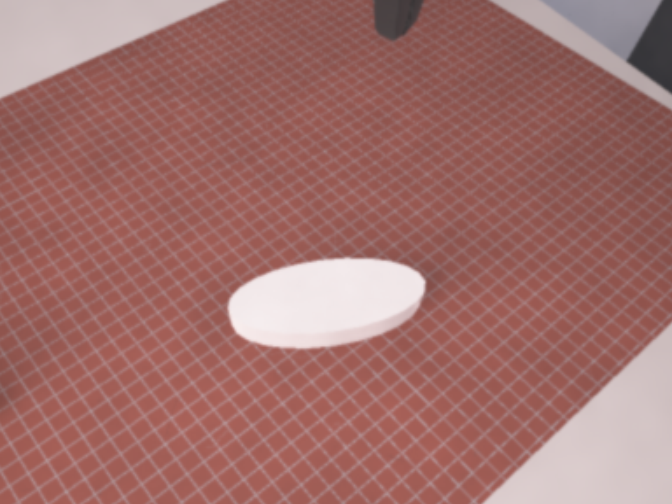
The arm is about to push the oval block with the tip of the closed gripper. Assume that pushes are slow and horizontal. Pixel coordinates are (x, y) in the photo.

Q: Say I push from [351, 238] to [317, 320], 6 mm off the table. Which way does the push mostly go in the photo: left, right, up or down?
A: down

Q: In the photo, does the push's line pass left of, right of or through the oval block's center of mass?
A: Through it

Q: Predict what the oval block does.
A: It slides along with almost no turn.
